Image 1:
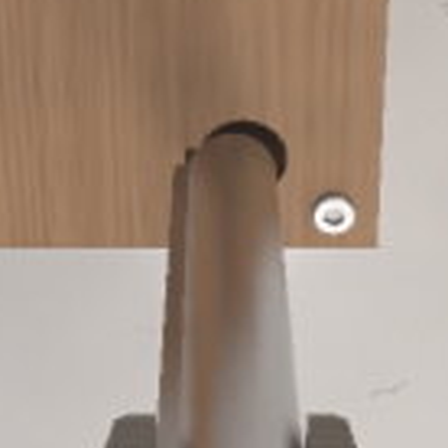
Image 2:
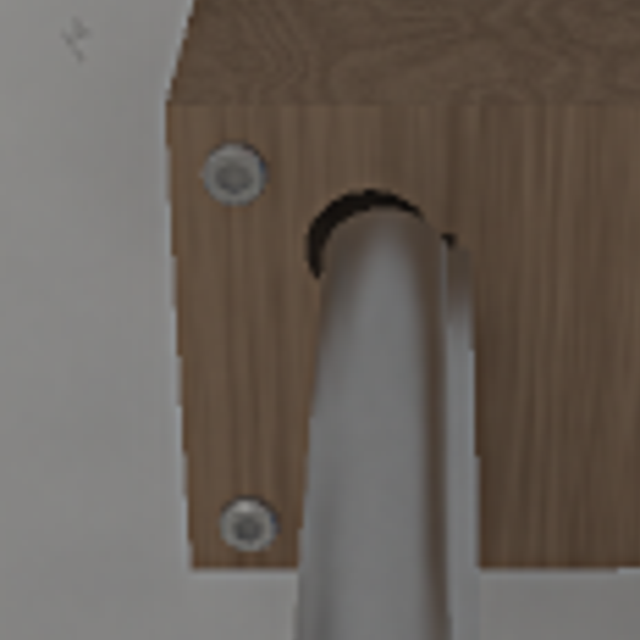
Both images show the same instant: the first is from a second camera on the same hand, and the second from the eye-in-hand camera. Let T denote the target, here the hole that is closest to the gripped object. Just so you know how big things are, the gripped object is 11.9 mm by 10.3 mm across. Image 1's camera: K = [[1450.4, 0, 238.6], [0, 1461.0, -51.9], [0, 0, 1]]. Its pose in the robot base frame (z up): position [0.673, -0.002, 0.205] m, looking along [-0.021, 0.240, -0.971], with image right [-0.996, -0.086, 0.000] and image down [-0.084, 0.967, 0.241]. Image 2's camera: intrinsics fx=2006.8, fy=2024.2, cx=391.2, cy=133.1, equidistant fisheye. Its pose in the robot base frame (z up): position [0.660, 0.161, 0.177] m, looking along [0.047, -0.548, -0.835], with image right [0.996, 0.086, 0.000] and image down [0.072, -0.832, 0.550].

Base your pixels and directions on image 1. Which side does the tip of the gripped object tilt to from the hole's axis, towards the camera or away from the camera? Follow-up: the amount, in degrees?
away, 8°

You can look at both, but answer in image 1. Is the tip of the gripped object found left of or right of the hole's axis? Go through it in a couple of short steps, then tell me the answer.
Tip at (232, 172), hole at (243, 158)
Gap along the axis ≈ 2.3 mm
Pushed straight in, it lands at (232, 161)
Its miss has a component of 11.1 px left
Scale that way ≈ 8.47 px/mm
Offset = 11.1 / 8.47 = 1.3 mm
=> left
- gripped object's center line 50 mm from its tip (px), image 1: (239, 423)
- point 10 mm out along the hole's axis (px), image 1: (243, 207)
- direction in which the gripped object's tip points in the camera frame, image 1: [-0.02, -0.27, 0.96]
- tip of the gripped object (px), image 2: (386, 257)
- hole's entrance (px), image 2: (370, 248)
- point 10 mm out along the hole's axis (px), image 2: (368, 307)
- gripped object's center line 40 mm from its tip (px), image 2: (374, 613)
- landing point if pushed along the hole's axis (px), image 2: (386, 244)

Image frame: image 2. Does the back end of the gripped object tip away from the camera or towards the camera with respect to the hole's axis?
away

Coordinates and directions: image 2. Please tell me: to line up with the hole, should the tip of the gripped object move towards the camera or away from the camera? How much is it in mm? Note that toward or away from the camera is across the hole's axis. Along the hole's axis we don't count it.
away, 0.4 mm
